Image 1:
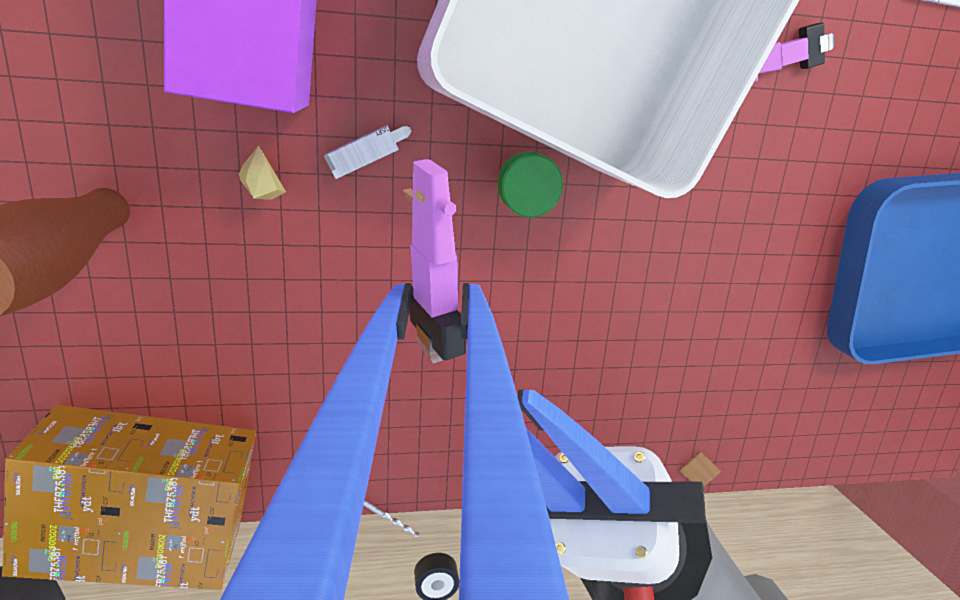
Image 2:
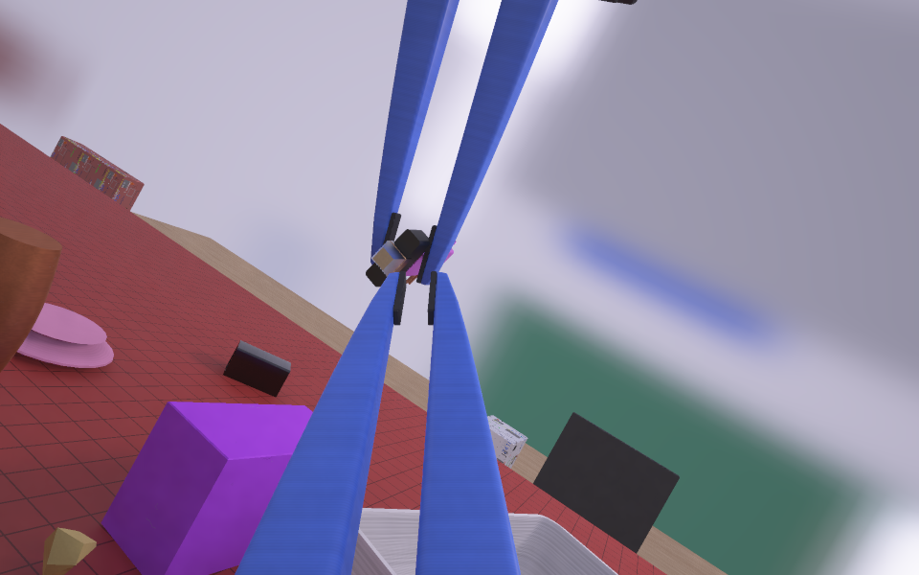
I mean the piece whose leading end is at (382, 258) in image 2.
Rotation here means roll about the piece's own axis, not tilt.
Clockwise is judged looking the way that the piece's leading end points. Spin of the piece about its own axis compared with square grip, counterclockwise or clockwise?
Counterclockwise
